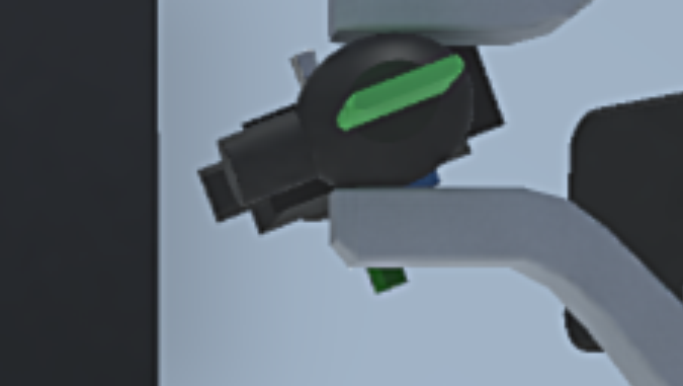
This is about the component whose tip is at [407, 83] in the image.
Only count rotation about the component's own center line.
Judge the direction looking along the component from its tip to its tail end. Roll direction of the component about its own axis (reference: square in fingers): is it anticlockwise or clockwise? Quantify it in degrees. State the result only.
21° anticlockwise

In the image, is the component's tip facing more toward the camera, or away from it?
toward
